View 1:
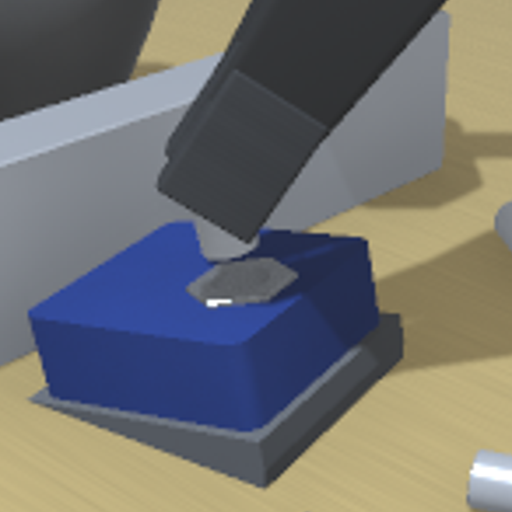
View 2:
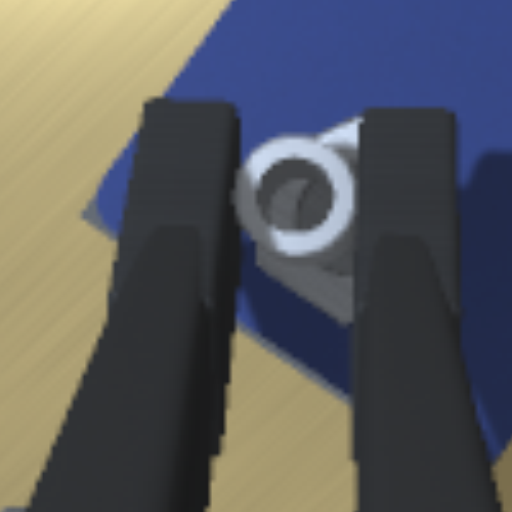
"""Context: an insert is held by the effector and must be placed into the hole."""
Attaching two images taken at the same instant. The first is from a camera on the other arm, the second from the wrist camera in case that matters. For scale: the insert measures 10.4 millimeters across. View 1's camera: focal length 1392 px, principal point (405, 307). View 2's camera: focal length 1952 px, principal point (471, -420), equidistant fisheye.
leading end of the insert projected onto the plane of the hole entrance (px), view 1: (238, 288)
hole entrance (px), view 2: (353, 219)
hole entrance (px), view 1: (240, 278)
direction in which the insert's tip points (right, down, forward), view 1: [0.18, 0.89, 0.43]
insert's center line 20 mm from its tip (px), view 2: (295, 195)
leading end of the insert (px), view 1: (230, 247)
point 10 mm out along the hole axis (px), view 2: (351, 217)
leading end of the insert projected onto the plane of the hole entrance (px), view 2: (307, 214)
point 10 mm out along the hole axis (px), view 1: (231, 230)
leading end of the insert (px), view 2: (304, 212)
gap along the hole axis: 8 mm
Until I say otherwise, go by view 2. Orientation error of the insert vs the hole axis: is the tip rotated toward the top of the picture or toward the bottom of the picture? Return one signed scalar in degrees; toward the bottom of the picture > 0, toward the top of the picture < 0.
3
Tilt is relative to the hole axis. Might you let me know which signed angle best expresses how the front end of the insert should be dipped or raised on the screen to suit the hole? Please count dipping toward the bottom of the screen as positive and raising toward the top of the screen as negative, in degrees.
-3°
